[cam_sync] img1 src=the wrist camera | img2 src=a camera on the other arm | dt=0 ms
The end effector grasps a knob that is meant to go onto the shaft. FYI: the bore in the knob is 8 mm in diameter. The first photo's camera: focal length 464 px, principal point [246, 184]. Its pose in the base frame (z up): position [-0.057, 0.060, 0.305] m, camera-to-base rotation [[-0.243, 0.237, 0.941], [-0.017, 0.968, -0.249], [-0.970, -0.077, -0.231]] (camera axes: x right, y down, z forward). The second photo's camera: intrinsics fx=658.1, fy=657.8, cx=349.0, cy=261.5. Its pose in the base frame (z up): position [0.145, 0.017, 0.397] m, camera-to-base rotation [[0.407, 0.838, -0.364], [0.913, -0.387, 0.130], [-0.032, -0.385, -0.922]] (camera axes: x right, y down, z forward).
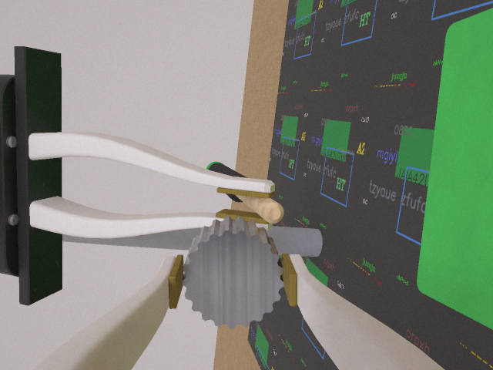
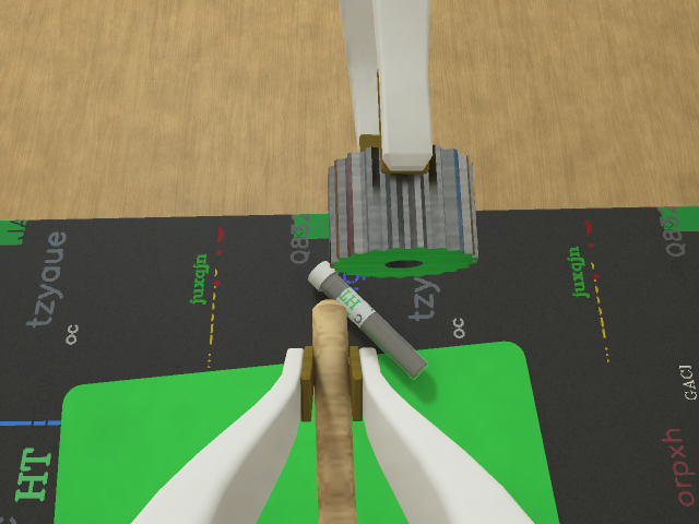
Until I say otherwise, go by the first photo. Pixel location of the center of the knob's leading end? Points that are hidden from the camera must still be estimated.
[233, 259]
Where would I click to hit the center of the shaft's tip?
[274, 213]
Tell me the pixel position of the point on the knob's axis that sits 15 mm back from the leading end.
[233, 274]
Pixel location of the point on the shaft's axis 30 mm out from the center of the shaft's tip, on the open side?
[302, 233]
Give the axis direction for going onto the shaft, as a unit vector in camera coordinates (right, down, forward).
[-0.21, -0.13, 0.97]
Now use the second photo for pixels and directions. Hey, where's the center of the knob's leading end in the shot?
[403, 264]
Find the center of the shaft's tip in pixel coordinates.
[329, 302]
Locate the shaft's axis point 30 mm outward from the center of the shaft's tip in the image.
[324, 185]
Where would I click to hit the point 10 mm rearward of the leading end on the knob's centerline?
[401, 217]
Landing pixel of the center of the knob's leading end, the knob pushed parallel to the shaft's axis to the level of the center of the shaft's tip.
[404, 276]
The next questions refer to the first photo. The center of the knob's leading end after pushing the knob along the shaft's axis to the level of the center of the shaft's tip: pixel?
[231, 257]
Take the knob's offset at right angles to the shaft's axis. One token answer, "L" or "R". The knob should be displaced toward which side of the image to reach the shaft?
R
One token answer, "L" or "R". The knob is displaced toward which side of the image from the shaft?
L
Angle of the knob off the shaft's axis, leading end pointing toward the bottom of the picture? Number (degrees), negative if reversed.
0
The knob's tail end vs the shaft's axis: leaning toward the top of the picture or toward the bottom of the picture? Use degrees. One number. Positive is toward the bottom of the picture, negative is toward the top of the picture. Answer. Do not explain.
0
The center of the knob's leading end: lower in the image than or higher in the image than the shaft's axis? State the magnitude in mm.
14.9 mm lower
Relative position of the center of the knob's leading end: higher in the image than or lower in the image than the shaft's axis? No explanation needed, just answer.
lower
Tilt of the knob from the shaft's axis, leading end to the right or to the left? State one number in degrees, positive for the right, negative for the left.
+10
